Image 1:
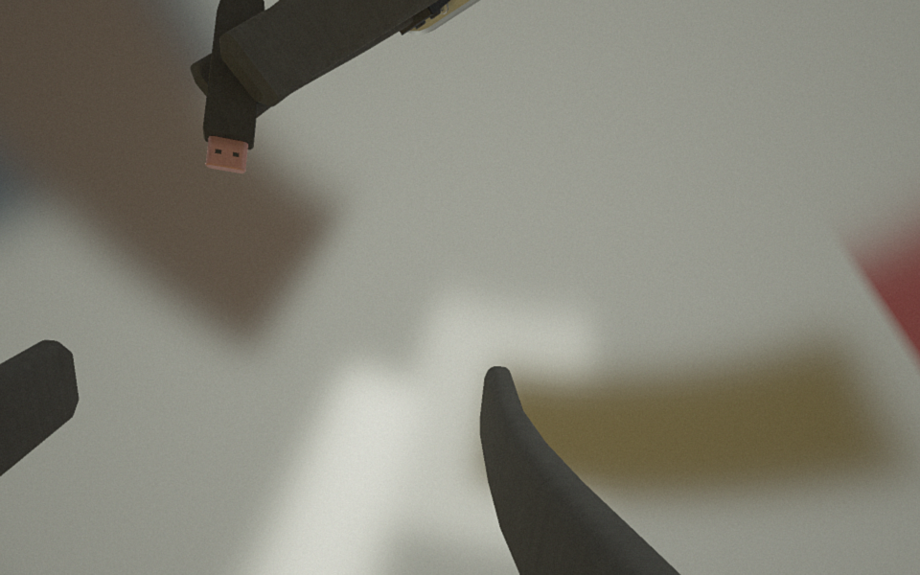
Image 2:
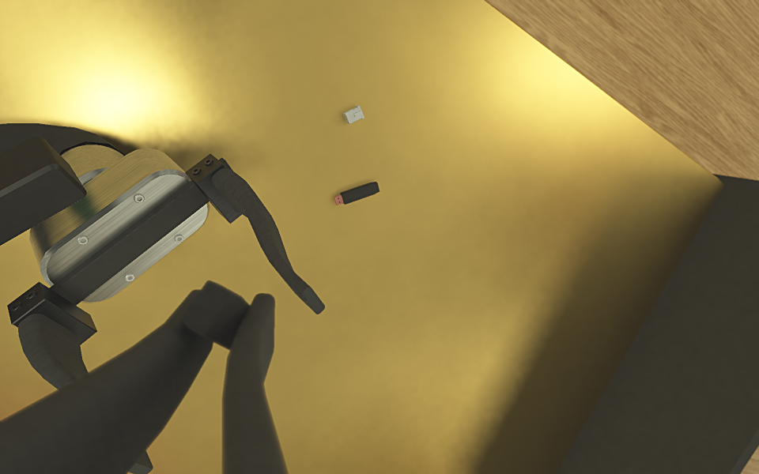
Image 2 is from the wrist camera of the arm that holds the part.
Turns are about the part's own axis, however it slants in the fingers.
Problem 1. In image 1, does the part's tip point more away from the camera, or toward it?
Toward

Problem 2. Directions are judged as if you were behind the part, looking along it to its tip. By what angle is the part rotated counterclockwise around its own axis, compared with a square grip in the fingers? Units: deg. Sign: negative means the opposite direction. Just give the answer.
-26
